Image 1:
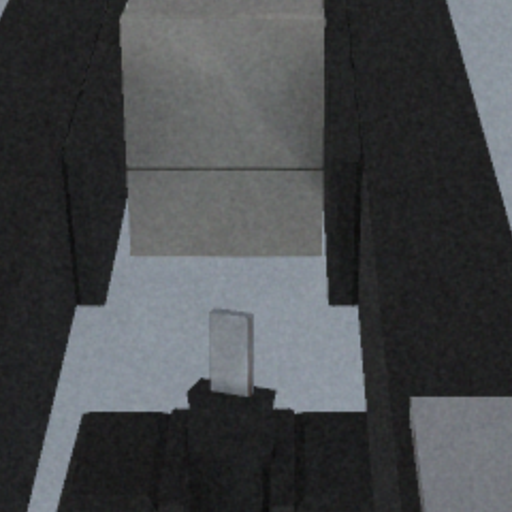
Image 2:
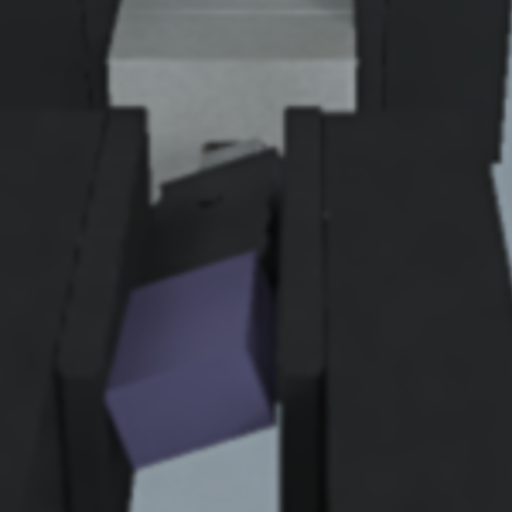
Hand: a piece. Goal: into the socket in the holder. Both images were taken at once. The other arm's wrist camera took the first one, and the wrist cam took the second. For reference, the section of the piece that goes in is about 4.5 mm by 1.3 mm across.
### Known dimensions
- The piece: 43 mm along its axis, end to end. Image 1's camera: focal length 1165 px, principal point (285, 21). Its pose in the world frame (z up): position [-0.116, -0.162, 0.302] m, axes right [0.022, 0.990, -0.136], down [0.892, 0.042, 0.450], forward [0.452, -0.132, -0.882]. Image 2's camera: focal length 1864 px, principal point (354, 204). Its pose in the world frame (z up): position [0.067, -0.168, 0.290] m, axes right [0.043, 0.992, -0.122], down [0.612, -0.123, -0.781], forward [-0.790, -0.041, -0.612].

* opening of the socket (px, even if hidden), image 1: (230, 222)
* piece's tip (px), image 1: (231, 312)
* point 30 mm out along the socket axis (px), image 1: (234, 473)
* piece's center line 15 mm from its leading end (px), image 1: (231, 456)
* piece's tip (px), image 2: (232, 154)
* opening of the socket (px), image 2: (234, 153)
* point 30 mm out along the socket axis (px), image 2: (216, 379)
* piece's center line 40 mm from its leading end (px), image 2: (193, 385)
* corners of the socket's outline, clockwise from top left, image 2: (199, 141), (268, 141), (268, 165), (200, 165)
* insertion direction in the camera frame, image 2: [-0.02, -0.48, 0.88]
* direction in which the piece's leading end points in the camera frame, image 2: [-0.01, -0.31, 0.95]
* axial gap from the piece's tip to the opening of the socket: 8 mm
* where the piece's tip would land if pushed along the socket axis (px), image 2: (236, 105)
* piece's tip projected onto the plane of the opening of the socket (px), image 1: (230, 241)

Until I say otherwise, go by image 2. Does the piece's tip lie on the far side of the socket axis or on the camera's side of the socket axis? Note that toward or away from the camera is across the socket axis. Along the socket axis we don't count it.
camera's side

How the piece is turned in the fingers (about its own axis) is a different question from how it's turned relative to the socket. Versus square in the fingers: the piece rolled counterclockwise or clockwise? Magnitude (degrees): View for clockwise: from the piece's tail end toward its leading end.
counterclockwise, 19°

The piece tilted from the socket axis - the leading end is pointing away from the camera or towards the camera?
away

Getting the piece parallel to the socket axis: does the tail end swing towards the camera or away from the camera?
away

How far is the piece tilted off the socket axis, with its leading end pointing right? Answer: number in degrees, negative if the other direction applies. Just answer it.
1

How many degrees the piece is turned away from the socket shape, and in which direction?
19° counterclockwise

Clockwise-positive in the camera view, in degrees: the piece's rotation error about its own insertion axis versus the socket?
-19°

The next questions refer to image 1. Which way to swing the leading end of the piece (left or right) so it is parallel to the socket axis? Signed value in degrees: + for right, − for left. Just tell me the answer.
-1
